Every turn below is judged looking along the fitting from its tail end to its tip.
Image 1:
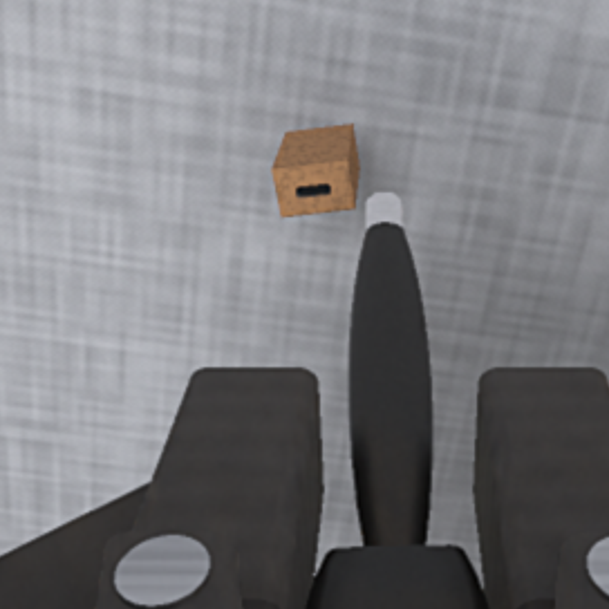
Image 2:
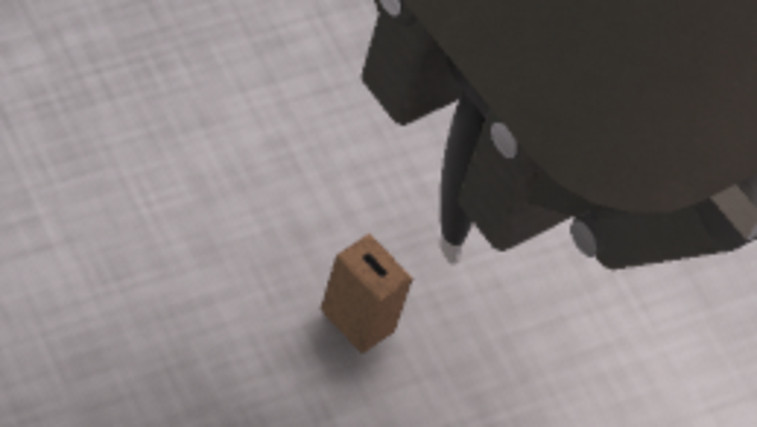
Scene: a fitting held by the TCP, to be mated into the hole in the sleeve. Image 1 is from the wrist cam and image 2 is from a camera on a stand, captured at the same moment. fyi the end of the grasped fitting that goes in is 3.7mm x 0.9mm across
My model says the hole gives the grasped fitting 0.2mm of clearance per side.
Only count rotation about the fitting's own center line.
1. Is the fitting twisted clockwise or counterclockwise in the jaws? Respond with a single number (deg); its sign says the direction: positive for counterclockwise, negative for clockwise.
0
